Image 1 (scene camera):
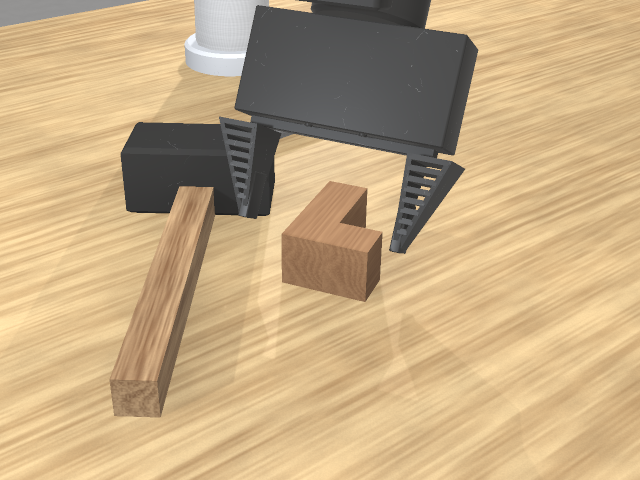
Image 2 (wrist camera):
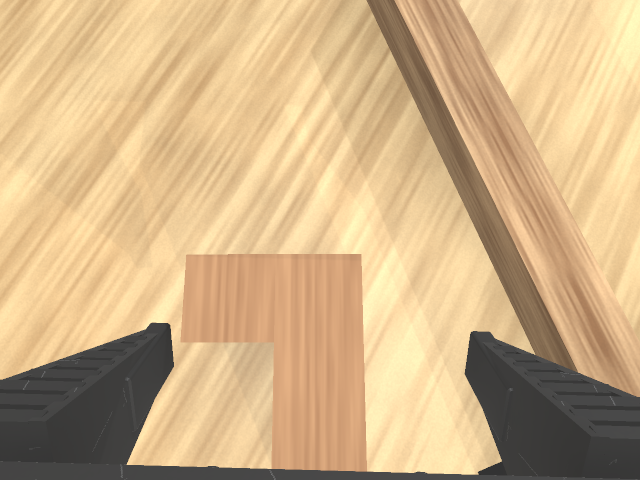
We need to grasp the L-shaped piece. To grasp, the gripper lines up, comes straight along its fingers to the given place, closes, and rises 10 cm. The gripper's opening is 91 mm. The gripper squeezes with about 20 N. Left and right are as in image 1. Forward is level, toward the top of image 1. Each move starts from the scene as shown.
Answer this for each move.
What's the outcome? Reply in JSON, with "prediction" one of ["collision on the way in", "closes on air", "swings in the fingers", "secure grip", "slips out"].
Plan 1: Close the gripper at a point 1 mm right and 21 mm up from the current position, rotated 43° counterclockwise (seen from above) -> {"prediction": "closes on air"}
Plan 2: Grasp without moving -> {"prediction": "secure grip"}
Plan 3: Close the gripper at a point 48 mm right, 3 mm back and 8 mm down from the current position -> {"prediction": "collision on the way in"}
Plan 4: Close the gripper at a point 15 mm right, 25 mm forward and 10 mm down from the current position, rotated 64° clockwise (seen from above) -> {"prediction": "collision on the way in"}
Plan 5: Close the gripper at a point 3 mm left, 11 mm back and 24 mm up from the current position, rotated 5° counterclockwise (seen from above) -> {"prediction": "closes on air"}
